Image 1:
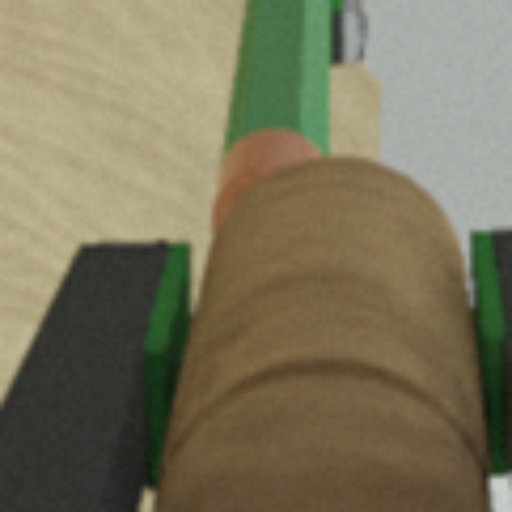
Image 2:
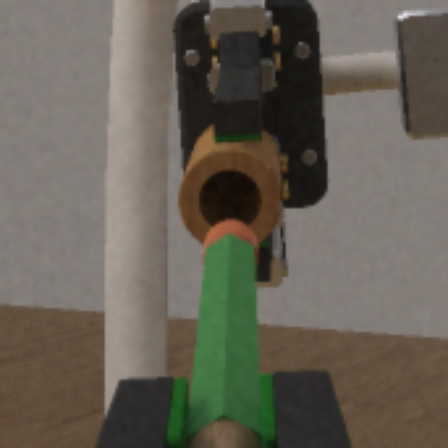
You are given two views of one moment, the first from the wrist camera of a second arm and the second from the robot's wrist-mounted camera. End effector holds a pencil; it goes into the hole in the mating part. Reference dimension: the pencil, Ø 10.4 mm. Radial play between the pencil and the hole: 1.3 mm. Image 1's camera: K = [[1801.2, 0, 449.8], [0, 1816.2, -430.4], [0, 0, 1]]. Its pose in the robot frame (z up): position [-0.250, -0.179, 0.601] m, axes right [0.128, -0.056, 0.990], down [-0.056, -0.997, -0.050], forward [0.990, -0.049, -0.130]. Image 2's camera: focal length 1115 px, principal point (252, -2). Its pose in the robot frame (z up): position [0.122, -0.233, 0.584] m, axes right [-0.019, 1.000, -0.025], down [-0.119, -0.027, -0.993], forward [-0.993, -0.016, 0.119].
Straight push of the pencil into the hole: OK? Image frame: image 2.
Not yet. Shift the pencil 6.0 mm toward the top of the picture. Then guide it straight in.
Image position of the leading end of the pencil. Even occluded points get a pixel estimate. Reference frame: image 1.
(269, 226)
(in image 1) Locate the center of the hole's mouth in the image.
(335, 284)
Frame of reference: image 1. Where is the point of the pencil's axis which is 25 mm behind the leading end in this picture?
(278, 119)
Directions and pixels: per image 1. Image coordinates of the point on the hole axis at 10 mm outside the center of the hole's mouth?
(338, 233)
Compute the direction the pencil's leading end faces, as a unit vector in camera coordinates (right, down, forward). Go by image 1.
[0.07, 0.07, -1.00]
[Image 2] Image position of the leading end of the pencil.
(231, 244)
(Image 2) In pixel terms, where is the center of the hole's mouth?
(230, 201)
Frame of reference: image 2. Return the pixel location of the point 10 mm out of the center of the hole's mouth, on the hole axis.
(228, 212)
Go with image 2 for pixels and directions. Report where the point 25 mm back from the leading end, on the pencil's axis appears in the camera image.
(229, 287)
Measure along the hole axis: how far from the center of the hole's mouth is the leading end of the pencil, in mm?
11.4 mm
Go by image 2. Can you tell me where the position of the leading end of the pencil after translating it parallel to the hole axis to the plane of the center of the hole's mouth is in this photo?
(233, 229)
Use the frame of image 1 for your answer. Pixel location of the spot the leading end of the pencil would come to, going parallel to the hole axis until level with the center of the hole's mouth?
(261, 284)
